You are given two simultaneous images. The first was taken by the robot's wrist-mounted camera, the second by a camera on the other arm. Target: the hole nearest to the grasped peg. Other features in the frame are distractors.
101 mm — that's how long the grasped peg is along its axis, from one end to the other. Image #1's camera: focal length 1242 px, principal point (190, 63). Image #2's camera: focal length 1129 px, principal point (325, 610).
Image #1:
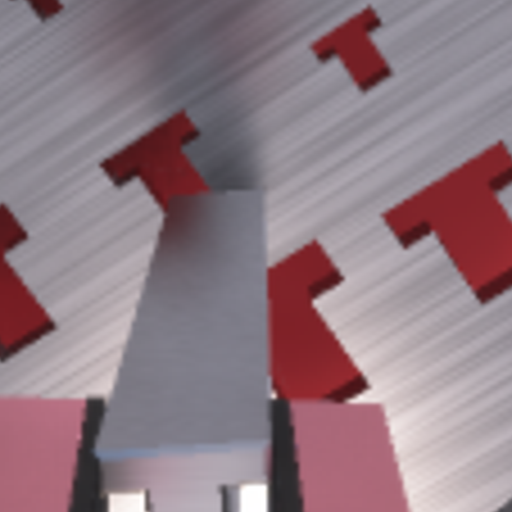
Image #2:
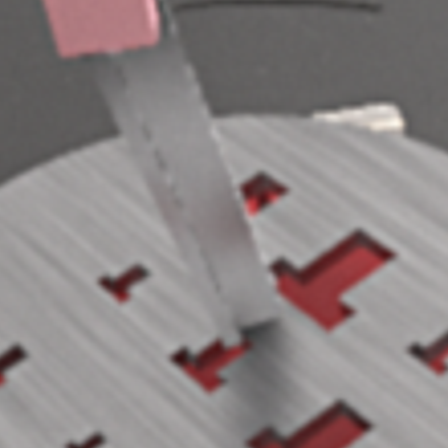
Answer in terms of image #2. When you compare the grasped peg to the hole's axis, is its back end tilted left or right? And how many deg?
Left, 7 degrees

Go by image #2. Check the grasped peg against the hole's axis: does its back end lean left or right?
Left

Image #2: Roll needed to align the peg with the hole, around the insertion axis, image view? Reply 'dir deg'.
ccw 29

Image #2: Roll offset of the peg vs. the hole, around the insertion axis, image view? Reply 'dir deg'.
cw 29

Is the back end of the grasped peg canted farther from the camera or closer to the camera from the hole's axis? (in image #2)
Closer

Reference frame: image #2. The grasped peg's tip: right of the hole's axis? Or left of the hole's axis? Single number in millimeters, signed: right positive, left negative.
11

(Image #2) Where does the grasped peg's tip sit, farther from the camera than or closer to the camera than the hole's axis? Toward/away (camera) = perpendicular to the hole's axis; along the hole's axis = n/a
Farther

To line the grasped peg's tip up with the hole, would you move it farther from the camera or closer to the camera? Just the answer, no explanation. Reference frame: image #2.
Closer
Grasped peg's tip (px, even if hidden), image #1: (221, 237)
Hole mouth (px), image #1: (169, 176)
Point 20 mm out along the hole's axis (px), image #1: (167, 219)
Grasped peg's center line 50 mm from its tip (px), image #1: (210, 338)
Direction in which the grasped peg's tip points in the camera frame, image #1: [0.05, -0.13, 0.99]
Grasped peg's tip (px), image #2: (251, 314)
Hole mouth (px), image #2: (216, 356)
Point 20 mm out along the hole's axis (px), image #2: (197, 294)
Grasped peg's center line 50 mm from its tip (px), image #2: (180, 151)
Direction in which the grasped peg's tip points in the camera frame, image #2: [0.23, 0.44, 0.87]
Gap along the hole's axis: 3 mm
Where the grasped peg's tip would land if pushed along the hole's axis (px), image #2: (253, 322)
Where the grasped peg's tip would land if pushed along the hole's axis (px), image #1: (220, 231)
